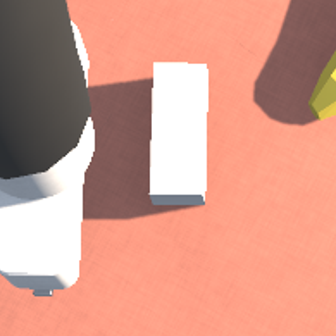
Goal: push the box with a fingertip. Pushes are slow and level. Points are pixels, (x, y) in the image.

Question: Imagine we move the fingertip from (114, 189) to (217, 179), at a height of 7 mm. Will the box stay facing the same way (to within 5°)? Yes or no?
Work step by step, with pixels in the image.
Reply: In the image, it goes mostly right.
The center of mass is at (179, 134).
The push's line passes below the center of mass.
Pushing right, below the center of mass, turns it counterclockwise.
Answer: No
